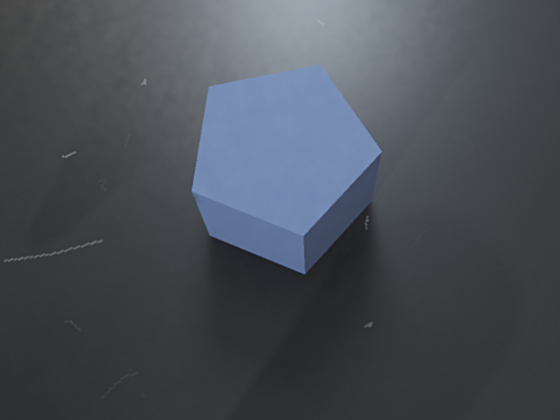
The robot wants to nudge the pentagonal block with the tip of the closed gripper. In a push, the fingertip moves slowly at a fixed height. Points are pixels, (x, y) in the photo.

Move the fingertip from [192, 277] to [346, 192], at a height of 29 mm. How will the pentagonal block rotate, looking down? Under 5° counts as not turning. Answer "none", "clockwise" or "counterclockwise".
counterclockwise
